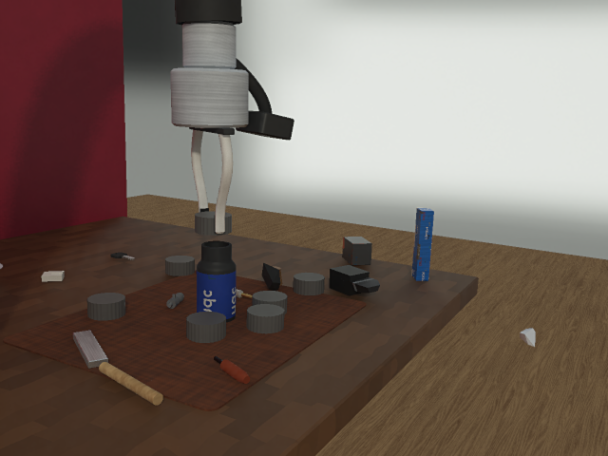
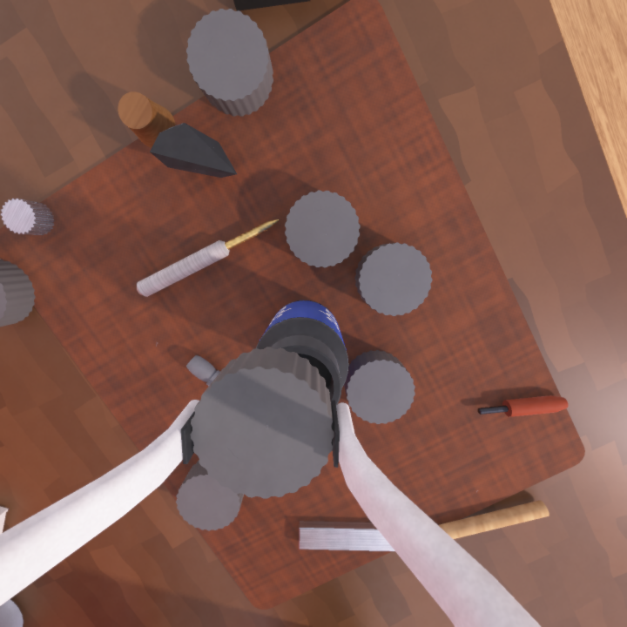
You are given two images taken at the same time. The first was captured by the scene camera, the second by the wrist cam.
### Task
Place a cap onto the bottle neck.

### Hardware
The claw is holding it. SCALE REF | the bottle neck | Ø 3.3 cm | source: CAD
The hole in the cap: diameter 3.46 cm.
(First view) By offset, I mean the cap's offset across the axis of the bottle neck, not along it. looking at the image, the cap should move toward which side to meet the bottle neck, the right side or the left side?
the right side
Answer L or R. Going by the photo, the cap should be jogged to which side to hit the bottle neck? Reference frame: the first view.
R
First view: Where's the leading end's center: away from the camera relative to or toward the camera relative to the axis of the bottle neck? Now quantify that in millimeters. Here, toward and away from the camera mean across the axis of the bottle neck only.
Away, 7.5 mm
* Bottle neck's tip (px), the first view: [216, 244]
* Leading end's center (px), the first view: [213, 231]
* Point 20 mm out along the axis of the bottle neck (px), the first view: [216, 226]
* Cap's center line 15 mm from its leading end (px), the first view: [213, 218]
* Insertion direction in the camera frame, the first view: [-0.04, 0.98, 0.21]
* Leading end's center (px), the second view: [271, 404]
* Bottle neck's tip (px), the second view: [297, 388]
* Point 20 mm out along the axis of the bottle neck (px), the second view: [294, 414]
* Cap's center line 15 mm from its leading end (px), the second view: [264, 428]
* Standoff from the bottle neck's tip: 12.6 mm
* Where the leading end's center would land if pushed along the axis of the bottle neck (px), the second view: [275, 389]
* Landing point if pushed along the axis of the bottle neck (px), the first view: [213, 242]
